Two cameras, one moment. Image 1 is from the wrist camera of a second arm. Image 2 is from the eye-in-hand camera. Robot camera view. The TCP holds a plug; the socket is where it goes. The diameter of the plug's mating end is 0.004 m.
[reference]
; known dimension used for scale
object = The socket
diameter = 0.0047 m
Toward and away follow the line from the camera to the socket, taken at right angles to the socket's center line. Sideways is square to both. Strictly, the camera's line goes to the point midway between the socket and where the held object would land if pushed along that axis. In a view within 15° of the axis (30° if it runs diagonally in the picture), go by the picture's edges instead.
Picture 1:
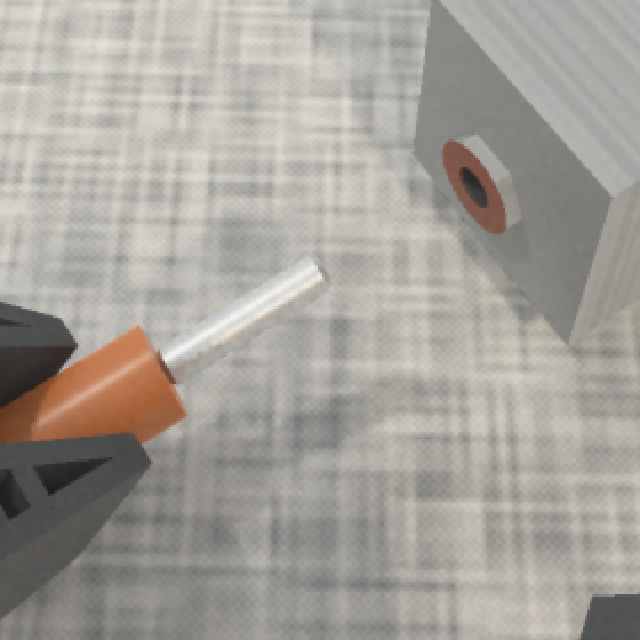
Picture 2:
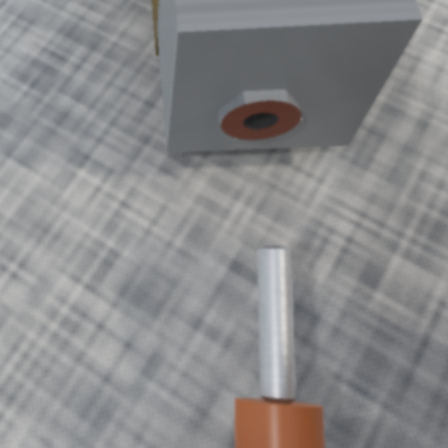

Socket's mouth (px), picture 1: (474, 187)
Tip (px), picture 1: (324, 270)
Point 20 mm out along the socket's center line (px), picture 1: (311, 287)
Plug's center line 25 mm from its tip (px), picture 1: (98, 410)
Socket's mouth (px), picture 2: (260, 121)
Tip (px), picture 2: (274, 246)
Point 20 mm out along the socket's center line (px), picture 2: (283, 262)
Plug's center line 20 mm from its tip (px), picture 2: (278, 421)
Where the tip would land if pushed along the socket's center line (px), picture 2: (254, 121)
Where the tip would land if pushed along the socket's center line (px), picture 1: (469, 181)
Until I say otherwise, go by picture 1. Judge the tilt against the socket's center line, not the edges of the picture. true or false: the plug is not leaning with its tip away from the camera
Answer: true
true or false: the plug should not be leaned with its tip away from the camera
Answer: false
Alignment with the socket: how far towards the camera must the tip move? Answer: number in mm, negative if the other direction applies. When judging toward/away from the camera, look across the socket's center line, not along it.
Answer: 0.4
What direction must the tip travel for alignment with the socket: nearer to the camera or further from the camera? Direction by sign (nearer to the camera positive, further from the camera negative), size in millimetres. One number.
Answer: 0.4
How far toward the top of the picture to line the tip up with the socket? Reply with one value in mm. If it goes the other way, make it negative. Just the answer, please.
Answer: -0.7
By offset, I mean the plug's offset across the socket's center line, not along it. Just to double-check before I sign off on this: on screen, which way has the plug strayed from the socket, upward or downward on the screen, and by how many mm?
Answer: Upward, 0.7 mm
